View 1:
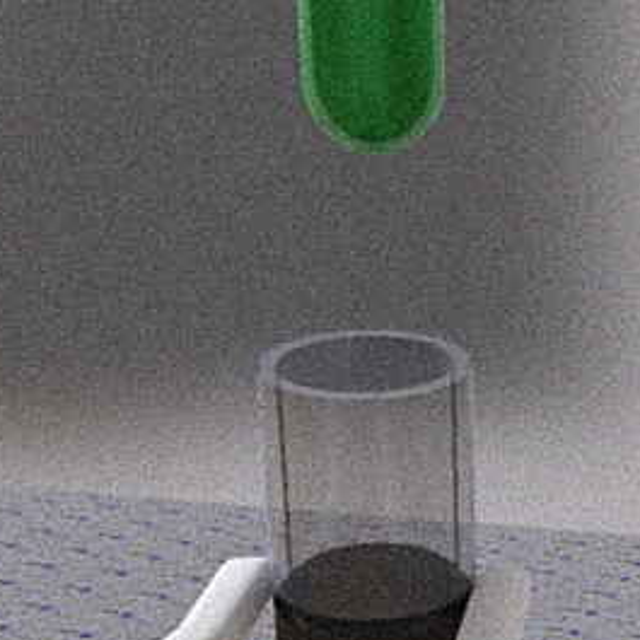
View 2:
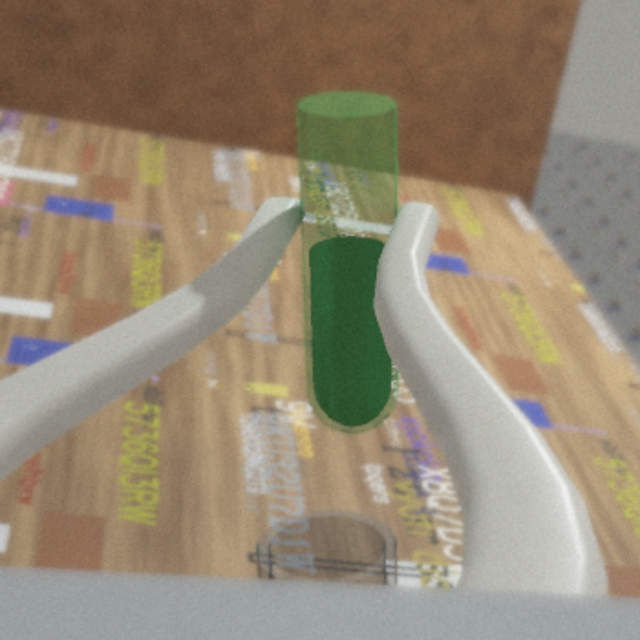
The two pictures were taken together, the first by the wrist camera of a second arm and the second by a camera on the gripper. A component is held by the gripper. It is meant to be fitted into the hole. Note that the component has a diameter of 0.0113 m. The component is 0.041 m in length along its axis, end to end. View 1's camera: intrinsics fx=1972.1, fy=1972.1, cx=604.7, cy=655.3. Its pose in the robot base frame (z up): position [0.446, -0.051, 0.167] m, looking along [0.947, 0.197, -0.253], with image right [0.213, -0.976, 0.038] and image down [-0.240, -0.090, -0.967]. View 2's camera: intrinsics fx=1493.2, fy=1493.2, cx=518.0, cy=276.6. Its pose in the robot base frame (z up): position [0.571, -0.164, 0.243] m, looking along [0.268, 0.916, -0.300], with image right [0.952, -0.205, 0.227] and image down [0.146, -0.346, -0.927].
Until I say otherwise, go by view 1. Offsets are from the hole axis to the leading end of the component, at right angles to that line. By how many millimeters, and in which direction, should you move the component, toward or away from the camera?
3.3 mm toward the camera
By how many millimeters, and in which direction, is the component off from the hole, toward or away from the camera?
3.3 mm away from the camera
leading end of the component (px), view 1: (376, 150)
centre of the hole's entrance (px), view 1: (365, 363)
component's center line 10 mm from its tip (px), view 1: (371, 23)
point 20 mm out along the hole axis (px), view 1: (354, 121)
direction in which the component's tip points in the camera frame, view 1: [-0.01, 0.89, 0.45]
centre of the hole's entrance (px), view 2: (326, 546)
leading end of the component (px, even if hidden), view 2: (353, 427)
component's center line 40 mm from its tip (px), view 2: (347, 115)
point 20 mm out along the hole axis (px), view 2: (322, 406)
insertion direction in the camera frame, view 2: [-0.02, 0.93, 0.37]
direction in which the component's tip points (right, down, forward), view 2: [-0.02, 0.93, 0.37]
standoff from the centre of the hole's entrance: 17.0 mm
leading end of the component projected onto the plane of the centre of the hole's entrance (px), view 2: (355, 545)
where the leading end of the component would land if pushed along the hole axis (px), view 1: (384, 350)
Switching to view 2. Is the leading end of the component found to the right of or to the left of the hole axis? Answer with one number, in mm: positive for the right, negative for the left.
3.7
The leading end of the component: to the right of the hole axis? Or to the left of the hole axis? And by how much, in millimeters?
right, 3.7 mm
